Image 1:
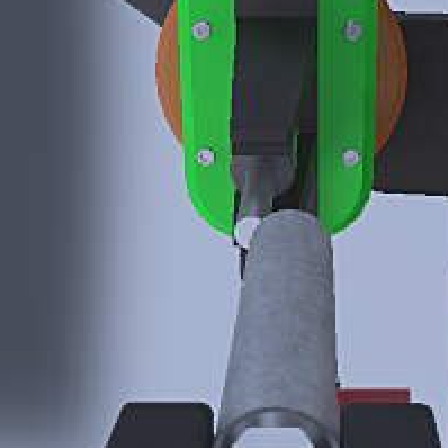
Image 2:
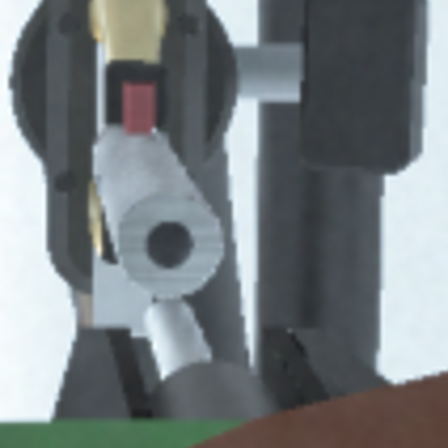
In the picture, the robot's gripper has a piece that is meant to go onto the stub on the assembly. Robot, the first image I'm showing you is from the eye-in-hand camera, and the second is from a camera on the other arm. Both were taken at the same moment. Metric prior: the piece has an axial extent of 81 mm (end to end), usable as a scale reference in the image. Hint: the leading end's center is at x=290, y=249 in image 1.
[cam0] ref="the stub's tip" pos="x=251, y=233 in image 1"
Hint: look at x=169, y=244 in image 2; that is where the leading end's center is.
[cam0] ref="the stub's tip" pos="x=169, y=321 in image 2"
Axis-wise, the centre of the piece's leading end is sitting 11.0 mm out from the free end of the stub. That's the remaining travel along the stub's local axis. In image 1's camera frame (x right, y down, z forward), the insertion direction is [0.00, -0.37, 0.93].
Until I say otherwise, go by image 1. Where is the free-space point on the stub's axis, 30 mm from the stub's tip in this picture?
x=239, y=296

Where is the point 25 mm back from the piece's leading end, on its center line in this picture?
x=286, y=307

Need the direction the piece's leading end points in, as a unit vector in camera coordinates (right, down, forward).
[0.00, -0.37, 0.93]

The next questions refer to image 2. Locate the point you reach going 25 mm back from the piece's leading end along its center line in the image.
x=153, y=209

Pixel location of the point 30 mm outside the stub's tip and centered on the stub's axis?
x=150, y=268

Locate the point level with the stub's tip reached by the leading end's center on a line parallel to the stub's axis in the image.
x=177, y=263

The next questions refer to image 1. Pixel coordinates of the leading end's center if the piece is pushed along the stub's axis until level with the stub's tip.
x=292, y=228

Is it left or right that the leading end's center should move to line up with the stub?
Left

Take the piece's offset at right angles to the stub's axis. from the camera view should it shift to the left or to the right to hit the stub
to the left

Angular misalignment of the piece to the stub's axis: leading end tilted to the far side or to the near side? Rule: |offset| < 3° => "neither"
neither

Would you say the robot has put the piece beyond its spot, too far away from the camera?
No

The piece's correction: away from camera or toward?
Away from the camera.

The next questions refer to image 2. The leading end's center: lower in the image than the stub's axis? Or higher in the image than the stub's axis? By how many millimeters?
Higher, 7 mm
